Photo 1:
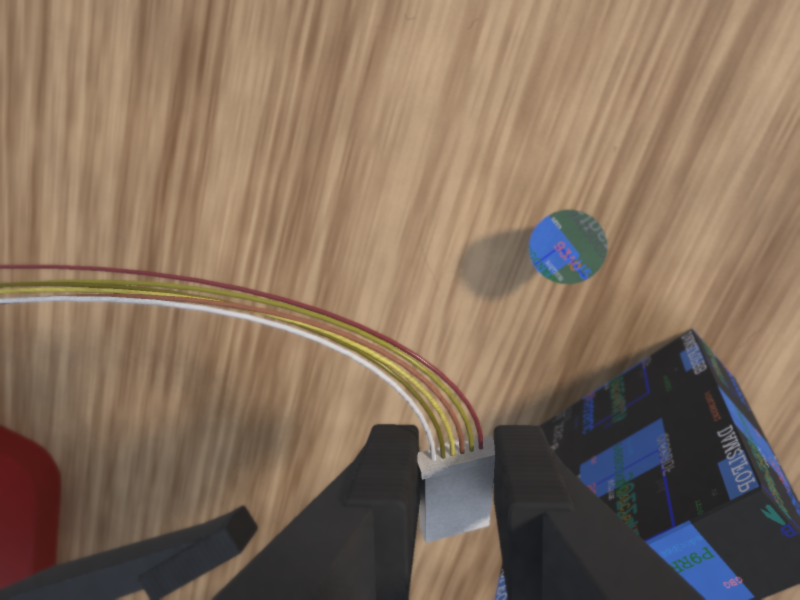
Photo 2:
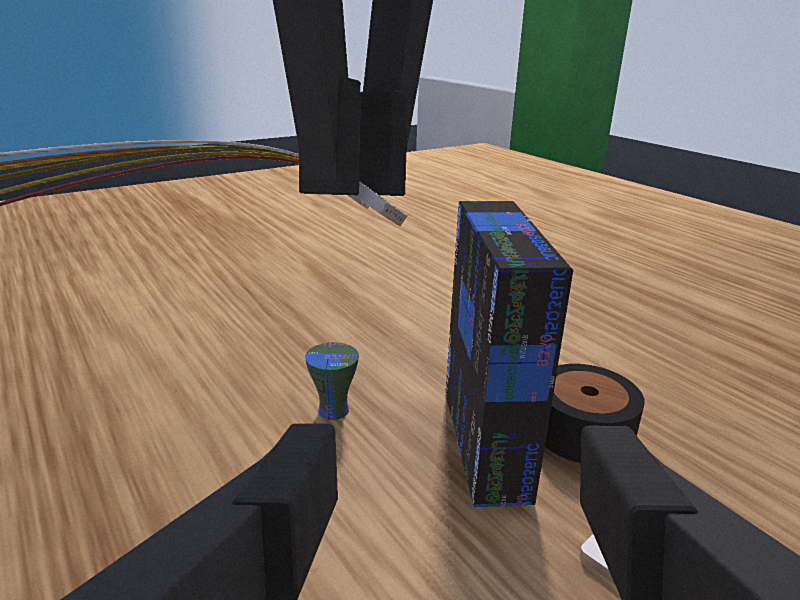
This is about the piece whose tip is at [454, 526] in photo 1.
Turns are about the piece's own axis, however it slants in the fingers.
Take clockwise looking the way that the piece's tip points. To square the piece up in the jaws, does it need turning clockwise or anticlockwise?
clockwise

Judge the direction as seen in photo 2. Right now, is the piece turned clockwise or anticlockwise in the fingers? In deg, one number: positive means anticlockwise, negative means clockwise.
-19.5

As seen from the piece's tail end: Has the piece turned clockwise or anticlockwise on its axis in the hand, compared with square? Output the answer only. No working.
anticlockwise
